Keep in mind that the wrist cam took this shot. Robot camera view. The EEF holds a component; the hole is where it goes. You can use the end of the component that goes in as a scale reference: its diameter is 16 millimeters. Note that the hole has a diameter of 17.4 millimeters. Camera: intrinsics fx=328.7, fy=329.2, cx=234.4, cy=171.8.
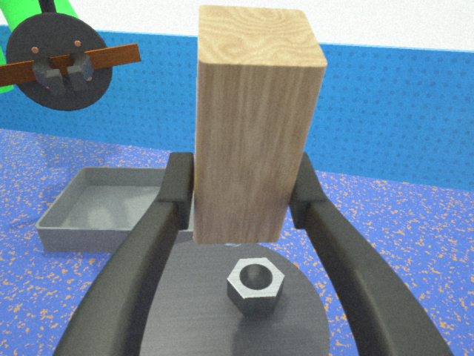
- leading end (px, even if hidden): (231, 232)
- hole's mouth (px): (256, 276)
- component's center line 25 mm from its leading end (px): (235, 201)
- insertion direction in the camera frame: [-0.01, 0.86, 0.51]
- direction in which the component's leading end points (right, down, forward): [-0.08, 0.65, 0.76]
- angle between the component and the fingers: 74°

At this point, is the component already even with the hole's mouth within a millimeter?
no
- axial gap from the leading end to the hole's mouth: 30.0 mm
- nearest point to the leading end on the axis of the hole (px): (259, 231)
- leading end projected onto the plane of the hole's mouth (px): (230, 277)

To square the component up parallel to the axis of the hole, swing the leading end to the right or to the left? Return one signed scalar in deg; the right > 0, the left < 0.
5

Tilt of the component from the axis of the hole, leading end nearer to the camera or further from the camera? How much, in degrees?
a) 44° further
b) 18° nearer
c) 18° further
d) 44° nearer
c
